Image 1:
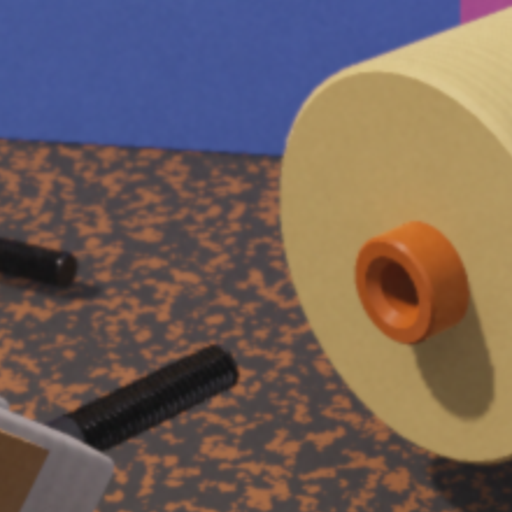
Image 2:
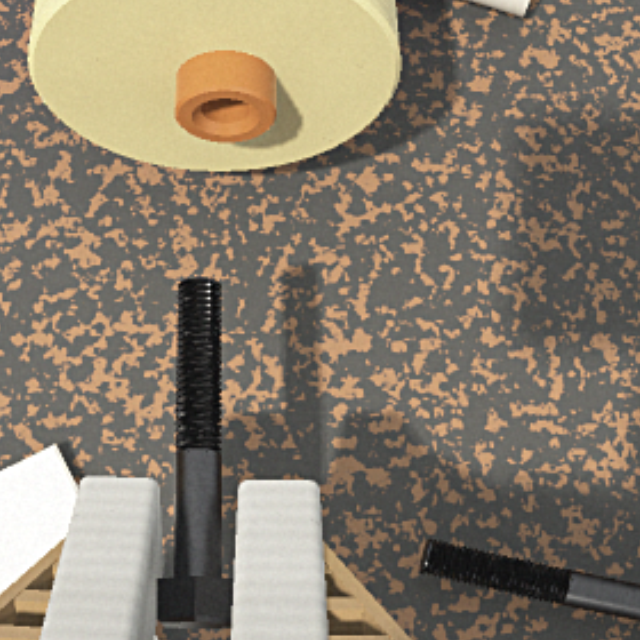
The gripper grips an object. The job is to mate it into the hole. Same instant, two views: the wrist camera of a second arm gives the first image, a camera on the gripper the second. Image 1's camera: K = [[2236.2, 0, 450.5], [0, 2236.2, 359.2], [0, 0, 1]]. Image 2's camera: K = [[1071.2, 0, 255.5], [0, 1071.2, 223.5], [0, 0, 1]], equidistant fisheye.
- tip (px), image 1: [224, 365]
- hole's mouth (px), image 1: [392, 292]
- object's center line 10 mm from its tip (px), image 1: [146, 403]
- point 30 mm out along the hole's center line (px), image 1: [170, 396]
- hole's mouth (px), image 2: [225, 117]
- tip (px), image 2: [199, 284]
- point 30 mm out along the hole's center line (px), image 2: [221, 357]
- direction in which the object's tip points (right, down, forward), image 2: [-0.01, -0.89, 0.46]
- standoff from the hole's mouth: 21 mm
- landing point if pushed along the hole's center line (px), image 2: [204, 122]
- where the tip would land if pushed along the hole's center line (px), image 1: [375, 295]
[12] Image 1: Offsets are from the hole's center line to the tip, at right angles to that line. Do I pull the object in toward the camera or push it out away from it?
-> Pull it in toward the camera, 3 mm.
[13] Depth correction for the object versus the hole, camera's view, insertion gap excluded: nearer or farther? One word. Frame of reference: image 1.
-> nearer
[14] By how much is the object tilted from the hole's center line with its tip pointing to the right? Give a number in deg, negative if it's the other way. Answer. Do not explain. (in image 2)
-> -1
